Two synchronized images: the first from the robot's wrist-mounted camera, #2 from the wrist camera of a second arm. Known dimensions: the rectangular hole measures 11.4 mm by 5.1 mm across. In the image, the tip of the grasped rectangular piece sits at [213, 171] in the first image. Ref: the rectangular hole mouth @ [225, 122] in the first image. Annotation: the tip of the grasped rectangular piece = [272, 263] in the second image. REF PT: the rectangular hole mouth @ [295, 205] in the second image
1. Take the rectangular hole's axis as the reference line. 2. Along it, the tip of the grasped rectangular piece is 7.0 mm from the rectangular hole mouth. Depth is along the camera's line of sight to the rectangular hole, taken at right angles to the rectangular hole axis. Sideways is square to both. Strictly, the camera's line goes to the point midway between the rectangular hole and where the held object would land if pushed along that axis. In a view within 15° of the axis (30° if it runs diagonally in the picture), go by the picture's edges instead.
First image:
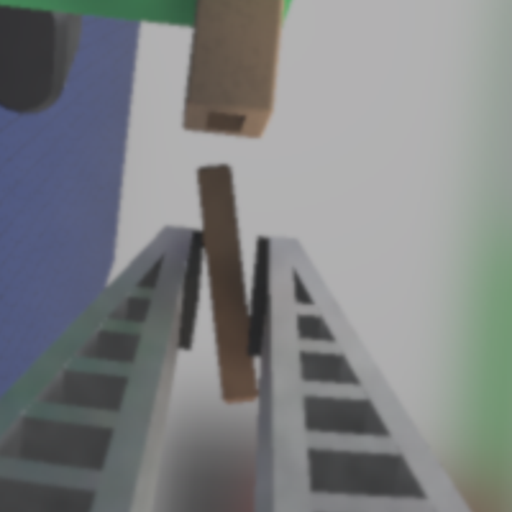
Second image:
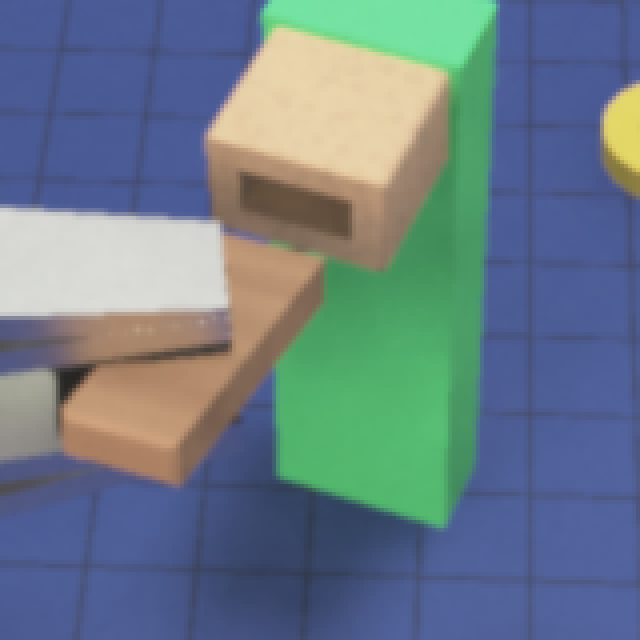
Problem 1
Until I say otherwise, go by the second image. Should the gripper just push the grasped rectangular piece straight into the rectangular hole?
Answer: Not yet. Tilt the grasped rectangular piece's rear end 5° right and 11° away from the camera, pivoting on its tip. Turn it 3° clockwise, as seen from its rear end. Move the grasped rectangular piece 0.9 mm left and 0.5 mm toward the camera. Then push it straight in.
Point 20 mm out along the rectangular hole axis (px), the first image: [210, 264]
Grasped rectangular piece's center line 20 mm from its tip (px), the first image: [229, 314]
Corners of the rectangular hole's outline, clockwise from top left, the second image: [238, 169], [351, 201], [351, 240], [240, 209]
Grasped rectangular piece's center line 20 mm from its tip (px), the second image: [179, 376]
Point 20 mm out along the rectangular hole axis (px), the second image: [208, 351]
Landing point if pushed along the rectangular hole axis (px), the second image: [301, 213]
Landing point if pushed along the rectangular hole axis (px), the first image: [218, 122]
